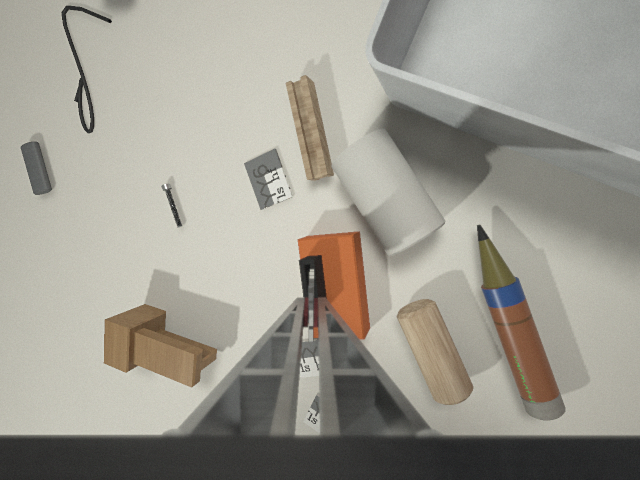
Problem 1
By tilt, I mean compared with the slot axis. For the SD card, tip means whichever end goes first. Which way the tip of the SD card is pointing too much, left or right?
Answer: It points too much to the left.
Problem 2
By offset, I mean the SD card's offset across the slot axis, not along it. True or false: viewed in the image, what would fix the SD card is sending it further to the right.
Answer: False
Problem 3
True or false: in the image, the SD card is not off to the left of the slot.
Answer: True
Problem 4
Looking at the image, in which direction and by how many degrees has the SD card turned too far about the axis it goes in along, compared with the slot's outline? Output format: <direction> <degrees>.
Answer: clockwise 8
